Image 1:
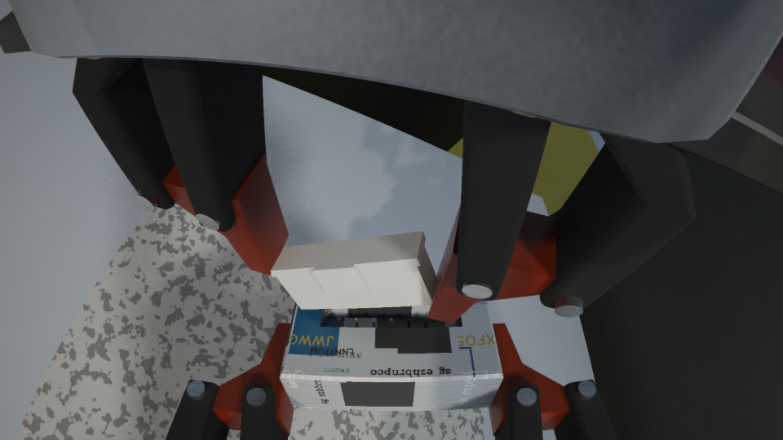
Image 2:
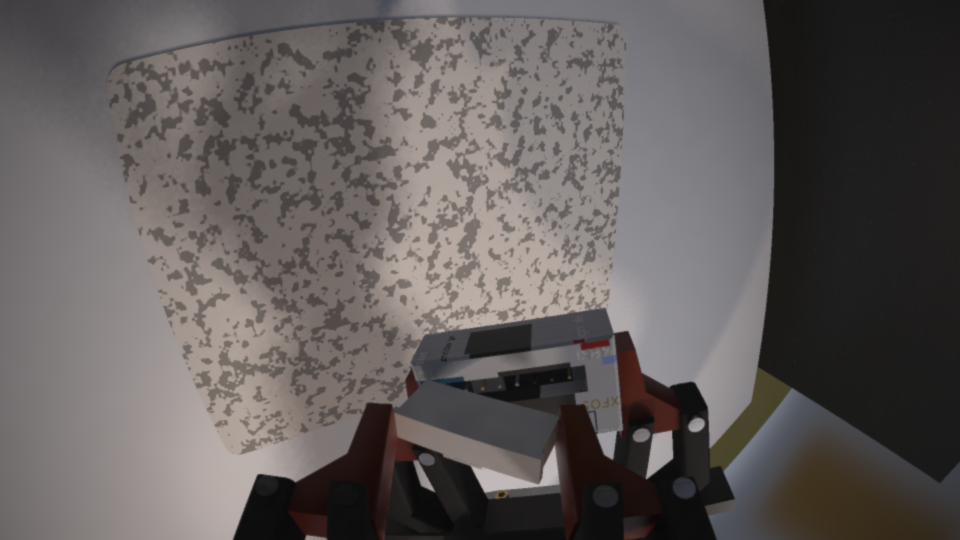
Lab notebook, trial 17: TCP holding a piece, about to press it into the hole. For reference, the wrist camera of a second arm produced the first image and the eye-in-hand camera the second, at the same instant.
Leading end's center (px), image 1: [366, 296]
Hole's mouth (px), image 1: [391, 315]
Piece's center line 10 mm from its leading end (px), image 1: [347, 266]
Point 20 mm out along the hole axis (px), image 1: [391, 253]
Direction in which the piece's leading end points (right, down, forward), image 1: [0.33, 0.74, 0.58]
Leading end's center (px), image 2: [490, 408]
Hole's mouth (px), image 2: [516, 388]
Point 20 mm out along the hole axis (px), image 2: [511, 441]
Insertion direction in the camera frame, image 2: [0.12, -0.32, 0.94]
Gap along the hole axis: 7 mm
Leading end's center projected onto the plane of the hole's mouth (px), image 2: [493, 391]
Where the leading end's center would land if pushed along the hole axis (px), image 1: [367, 316]
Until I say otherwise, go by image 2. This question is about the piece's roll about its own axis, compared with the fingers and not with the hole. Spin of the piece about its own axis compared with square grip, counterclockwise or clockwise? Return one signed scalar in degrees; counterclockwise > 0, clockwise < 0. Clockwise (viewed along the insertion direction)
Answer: 2
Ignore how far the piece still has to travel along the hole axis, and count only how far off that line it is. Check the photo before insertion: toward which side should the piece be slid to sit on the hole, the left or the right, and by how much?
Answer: The right, 5 mm
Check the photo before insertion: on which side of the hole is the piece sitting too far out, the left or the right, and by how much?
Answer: The left, 5 mm
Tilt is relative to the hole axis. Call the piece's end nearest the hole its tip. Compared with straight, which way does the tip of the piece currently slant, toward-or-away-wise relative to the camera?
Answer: Toward the camera
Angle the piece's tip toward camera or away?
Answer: away
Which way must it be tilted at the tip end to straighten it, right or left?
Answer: left
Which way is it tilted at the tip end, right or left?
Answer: right
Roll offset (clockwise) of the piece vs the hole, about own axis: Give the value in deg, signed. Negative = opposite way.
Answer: 12
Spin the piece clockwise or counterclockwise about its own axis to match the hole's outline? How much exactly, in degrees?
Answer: Counterclockwise, 12°
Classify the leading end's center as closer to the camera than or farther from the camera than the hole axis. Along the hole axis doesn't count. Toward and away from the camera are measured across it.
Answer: Farther
